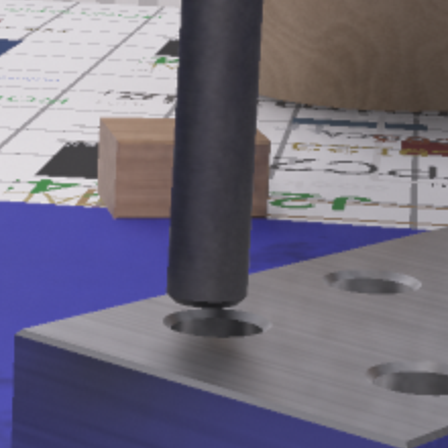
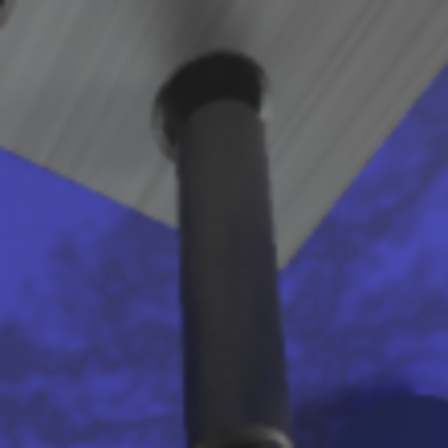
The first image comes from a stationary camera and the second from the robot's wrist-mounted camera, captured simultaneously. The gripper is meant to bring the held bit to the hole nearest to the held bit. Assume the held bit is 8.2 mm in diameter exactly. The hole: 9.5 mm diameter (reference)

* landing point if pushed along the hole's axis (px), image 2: (217, 123)
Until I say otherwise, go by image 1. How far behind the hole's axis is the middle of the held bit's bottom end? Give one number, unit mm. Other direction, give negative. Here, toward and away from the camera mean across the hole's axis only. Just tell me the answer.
-0.5
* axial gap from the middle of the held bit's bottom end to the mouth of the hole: 2.3 mm
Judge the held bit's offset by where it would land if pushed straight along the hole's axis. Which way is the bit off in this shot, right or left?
It's off to the left.
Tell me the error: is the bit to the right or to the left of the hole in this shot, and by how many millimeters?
To the left, 1.2 millimeters
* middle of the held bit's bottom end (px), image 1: (206, 301)
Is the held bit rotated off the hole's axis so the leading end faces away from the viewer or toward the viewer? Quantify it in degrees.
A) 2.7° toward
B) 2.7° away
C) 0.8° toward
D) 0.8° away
A
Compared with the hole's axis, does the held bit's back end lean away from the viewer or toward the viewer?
away
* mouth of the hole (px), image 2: (211, 113)
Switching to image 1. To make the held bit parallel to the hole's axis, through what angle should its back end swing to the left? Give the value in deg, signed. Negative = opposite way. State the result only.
0.6
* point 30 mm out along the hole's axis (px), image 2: (242, 344)
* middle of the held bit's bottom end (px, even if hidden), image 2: (220, 139)
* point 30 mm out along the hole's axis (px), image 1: (229, 29)
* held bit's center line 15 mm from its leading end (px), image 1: (214, 154)
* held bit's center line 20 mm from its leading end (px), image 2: (229, 289)
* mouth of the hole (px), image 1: (217, 322)
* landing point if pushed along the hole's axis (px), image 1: (205, 323)
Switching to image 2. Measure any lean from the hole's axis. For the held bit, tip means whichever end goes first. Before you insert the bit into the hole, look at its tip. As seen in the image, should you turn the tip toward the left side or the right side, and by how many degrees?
The left side, 2.7 degrees
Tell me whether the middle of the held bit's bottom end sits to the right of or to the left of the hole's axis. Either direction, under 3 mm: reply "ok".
ok
